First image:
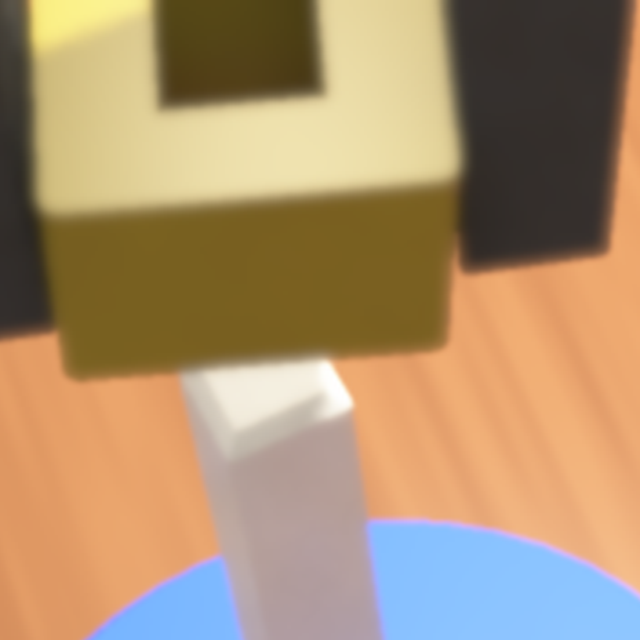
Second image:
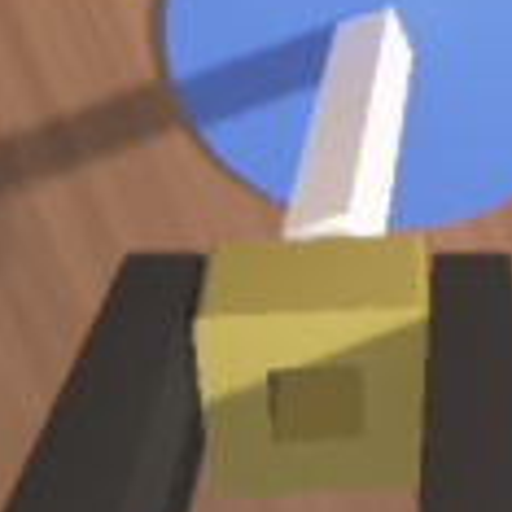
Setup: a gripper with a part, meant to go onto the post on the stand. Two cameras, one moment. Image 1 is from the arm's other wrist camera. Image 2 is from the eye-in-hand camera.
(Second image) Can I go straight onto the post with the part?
No. Tilt the part's back end 5 deg left and 3 deg away from the camera, pivoting on its leading end. Roll it 20 deg counterclockwise, as seen from its back end. Move the part 1 mm away from the camera. Then slide it straight on.

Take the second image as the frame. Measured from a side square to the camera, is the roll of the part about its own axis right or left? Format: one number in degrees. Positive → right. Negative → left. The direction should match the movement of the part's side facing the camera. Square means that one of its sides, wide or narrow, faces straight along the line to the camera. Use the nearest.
-5

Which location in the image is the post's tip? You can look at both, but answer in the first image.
(261, 375)

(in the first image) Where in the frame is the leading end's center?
(245, 224)

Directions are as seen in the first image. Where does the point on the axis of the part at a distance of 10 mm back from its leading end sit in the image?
(238, 56)

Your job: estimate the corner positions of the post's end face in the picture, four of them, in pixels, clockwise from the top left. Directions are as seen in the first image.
(197, 361), (286, 320), (326, 389), (235, 431)

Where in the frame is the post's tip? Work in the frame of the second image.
(328, 257)

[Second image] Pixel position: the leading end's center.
(320, 322)

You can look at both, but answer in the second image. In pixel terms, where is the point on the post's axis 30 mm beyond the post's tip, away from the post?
(279, 495)

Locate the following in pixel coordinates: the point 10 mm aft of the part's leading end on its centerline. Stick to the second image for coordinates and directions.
(316, 398)

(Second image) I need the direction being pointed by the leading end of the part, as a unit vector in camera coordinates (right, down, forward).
[-0.07, -0.40, 0.92]

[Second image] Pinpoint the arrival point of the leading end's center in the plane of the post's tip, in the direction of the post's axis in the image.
(334, 253)

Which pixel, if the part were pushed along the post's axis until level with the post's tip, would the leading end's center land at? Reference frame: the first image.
(271, 365)

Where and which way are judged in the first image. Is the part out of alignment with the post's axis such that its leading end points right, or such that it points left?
left

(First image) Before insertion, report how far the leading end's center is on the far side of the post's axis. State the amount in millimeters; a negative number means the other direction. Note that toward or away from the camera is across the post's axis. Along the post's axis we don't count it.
0
